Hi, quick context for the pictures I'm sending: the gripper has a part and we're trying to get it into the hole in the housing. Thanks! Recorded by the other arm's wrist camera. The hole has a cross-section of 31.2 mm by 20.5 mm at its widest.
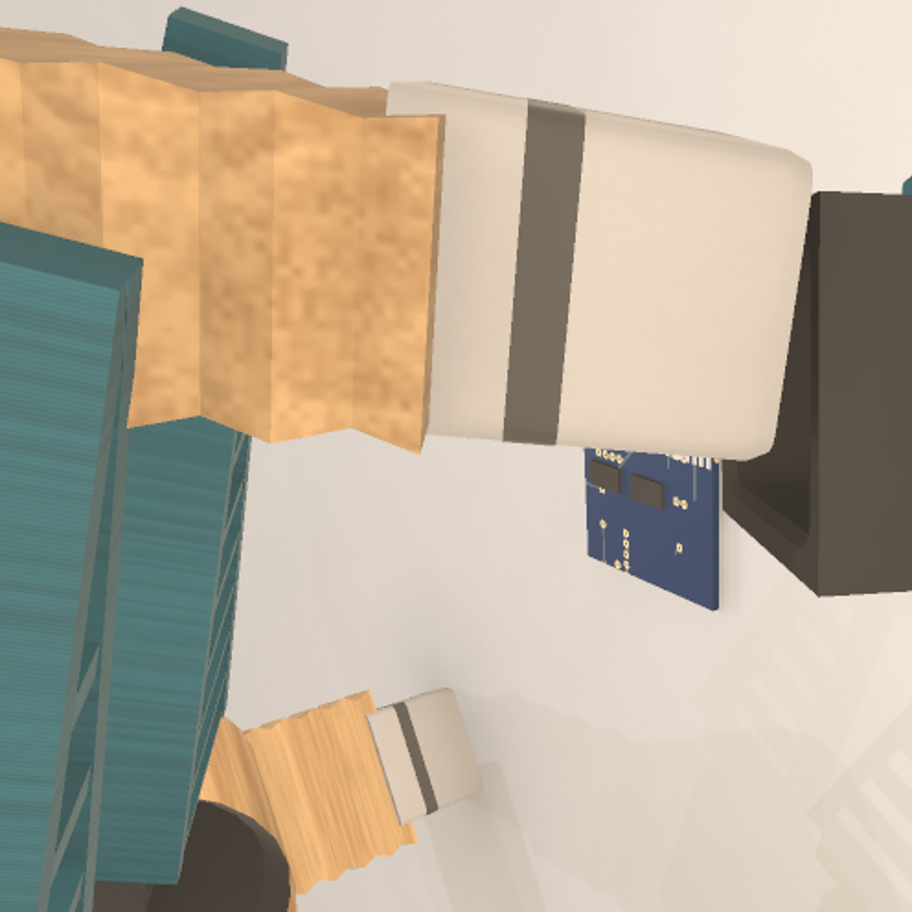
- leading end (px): [751, 280]
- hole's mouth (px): [760, 384]
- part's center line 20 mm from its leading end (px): [467, 243]
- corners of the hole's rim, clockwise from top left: [725, 266], [807, 244], [807, 542], [727, 482]
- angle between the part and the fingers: 79°
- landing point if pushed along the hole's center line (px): [779, 281]
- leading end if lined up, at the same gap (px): [734, 384]
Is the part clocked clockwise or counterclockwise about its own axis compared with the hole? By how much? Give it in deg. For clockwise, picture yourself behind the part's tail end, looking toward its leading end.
11° clockwise
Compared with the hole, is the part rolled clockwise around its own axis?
yes
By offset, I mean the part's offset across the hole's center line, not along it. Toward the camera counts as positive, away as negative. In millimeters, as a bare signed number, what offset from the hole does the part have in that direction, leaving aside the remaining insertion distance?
7
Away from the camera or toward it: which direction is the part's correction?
Away from the camera.
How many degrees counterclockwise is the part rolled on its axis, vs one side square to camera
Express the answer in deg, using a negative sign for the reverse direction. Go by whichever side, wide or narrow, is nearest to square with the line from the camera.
-8
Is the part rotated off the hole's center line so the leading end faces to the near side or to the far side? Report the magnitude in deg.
0°
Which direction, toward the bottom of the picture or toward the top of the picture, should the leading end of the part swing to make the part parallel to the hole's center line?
up
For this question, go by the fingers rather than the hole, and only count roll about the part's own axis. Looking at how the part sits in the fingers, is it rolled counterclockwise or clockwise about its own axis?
counterclockwise
